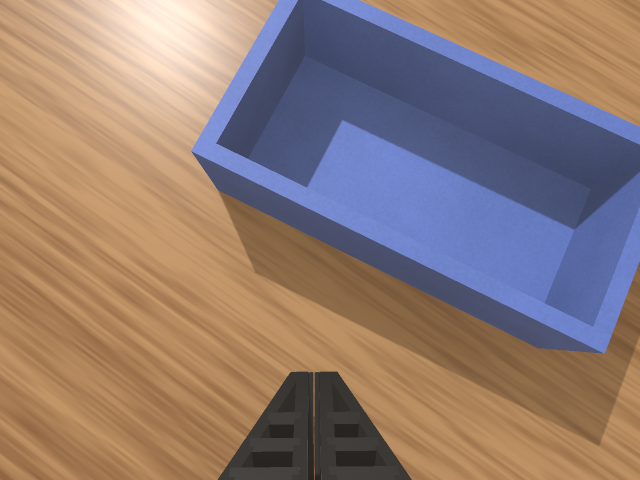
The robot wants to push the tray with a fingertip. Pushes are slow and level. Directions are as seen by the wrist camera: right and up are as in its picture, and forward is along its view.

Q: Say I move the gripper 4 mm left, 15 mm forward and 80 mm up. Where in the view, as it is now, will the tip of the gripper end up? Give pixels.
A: (298, 66)

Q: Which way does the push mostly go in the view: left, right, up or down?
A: up

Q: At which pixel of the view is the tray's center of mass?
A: (420, 175)

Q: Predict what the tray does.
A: It slides, and turns clockwise by about 35° (seen from above).
